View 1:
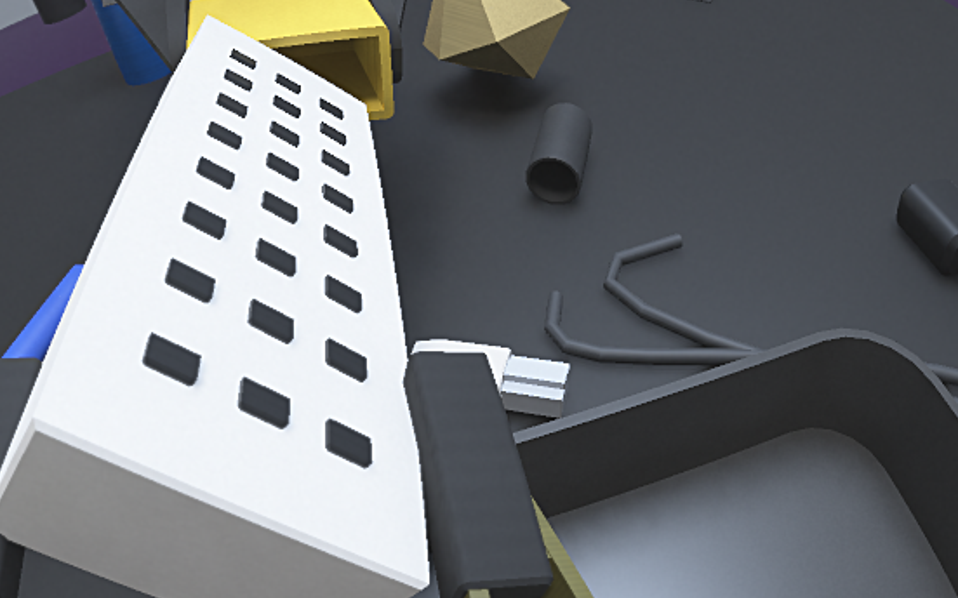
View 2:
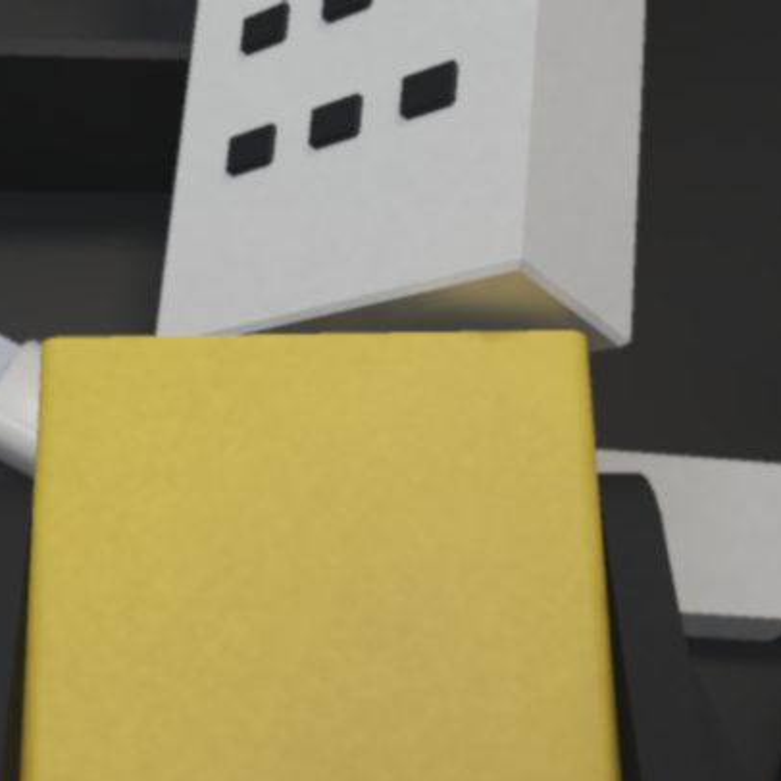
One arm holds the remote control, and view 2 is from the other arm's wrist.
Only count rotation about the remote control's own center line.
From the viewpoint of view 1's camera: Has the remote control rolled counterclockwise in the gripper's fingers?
no
